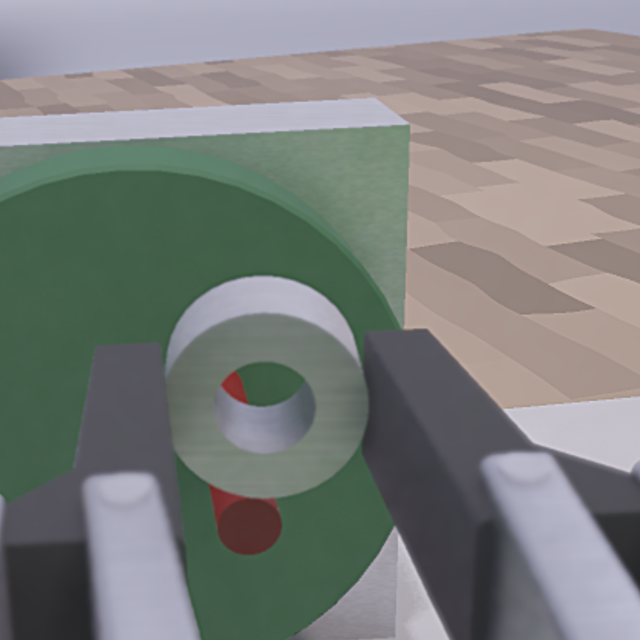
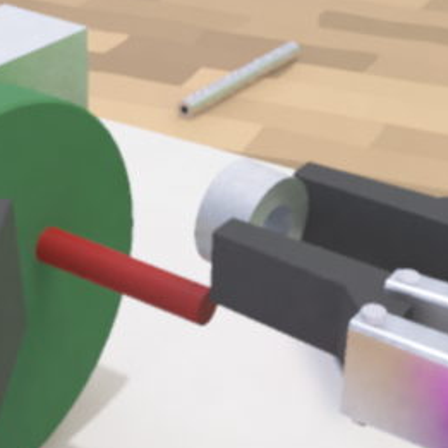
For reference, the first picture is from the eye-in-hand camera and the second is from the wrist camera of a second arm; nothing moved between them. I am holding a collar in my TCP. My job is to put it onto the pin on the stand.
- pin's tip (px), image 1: [249, 526]
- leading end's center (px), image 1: [261, 364]
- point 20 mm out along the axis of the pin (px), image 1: [268, 607]
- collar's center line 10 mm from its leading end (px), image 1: [263, 396]
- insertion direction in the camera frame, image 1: [-0.02, -0.32, 0.95]
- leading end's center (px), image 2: [228, 210]
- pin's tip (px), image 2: [208, 307]
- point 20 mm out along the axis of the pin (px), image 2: [280, 336]
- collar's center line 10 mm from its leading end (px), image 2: [263, 225]
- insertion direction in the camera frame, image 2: [-0.85, -0.26, 0.47]
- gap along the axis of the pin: 4 mm
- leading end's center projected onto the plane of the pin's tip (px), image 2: [216, 206]
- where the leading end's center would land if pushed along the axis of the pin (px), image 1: [258, 354]

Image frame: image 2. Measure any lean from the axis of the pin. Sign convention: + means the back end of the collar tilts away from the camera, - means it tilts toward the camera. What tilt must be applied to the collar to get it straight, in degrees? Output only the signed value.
+4

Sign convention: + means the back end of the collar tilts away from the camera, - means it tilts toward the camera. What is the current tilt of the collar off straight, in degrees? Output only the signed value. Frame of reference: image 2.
-4

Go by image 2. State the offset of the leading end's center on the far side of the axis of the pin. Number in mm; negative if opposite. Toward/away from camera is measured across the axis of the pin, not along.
-14

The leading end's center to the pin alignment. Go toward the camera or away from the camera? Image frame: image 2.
away

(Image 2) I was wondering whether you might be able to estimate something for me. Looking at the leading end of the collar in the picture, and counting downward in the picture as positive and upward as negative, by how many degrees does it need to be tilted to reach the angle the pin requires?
+4°

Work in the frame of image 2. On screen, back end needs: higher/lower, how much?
Higher, 4°

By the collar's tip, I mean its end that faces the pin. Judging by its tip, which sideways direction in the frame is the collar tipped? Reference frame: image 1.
Right

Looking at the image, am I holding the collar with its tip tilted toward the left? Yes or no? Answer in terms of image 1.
No
